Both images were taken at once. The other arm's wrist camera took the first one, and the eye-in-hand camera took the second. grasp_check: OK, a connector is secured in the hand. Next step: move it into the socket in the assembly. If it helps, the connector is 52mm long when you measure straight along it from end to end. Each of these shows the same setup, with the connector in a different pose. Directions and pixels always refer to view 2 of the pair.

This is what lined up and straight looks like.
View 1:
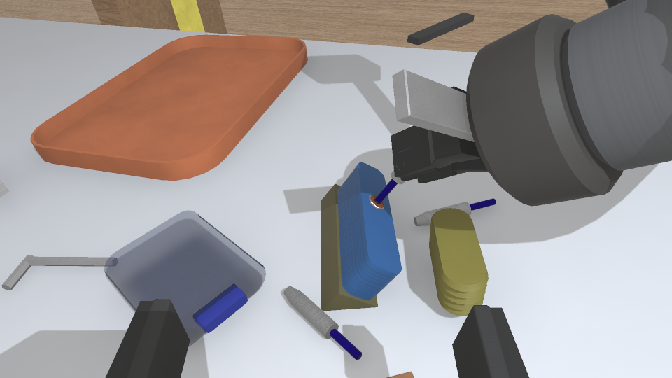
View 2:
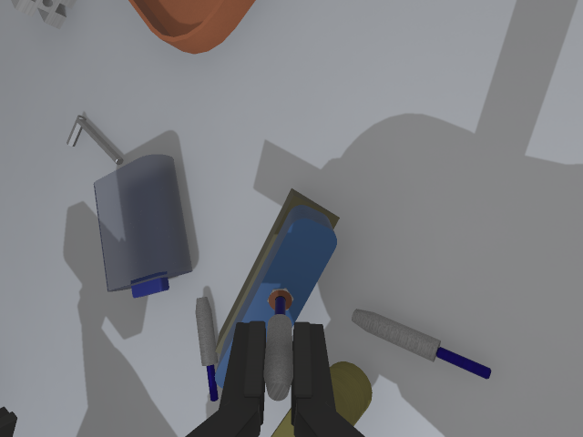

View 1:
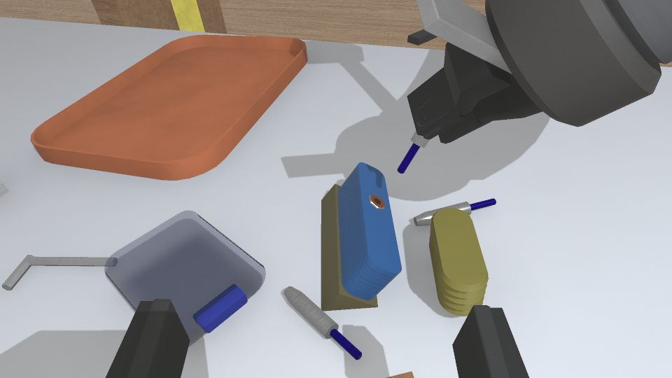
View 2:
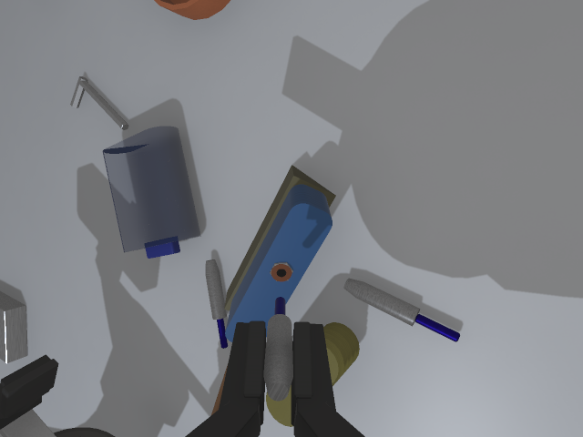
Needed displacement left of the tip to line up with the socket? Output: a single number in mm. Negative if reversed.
-0.2

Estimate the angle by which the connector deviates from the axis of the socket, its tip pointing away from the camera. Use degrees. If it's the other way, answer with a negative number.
10

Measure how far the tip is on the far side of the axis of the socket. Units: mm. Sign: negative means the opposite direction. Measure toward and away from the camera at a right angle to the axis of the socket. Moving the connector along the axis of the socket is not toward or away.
-1.1

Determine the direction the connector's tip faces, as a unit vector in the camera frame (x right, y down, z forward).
[-0.02, -0.25, 0.97]
